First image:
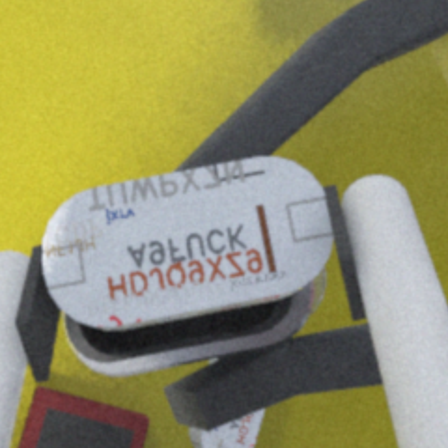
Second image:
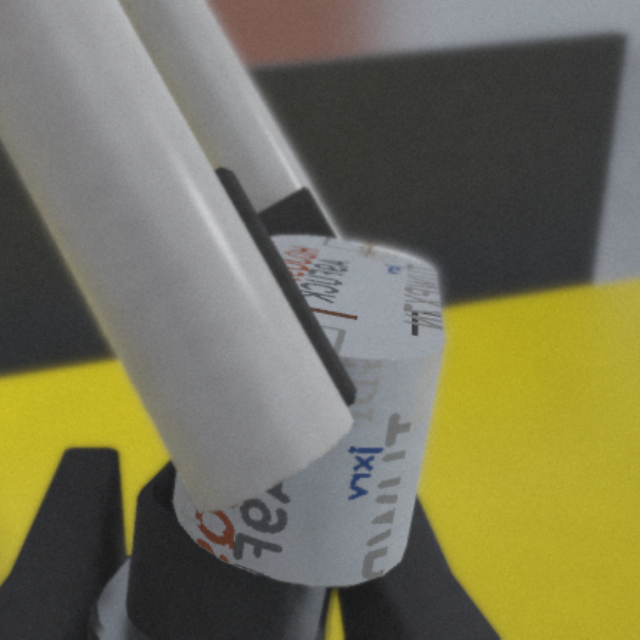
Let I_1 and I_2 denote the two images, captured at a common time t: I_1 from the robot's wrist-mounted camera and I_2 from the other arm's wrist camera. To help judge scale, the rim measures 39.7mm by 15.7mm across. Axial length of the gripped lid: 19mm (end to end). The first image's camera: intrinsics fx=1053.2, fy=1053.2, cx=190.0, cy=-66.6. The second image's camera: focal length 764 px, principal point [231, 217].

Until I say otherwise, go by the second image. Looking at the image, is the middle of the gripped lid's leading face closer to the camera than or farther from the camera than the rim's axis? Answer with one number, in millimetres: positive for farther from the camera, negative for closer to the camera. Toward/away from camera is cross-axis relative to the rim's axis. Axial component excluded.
-5.1
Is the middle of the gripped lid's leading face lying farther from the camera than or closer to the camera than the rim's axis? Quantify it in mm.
Closer, 5.1 mm
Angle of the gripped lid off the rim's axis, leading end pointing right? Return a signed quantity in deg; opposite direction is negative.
-3
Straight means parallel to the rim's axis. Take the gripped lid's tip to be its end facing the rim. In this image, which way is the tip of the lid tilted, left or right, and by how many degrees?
Left, 3 degrees
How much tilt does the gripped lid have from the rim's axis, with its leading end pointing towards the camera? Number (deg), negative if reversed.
-9
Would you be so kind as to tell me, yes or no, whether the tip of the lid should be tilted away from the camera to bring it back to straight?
No
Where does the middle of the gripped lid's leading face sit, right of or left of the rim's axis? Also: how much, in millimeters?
Right, 6.7 mm
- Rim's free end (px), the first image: [176, 299]
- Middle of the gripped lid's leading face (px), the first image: [189, 250]
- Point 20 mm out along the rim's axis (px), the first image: [155, 305]
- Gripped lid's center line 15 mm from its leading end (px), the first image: [188, 241]
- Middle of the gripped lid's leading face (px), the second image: [308, 451]
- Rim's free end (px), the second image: [244, 462]
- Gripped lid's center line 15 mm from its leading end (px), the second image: [330, 314]
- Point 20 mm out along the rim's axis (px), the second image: [262, 284]
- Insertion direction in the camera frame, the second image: [-0.10, 0.99, 0.02]
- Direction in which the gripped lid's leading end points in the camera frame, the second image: [-0.13, 0.98, 0.18]
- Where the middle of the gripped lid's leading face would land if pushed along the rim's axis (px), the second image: [304, 486]
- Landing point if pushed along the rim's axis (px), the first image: [192, 250]
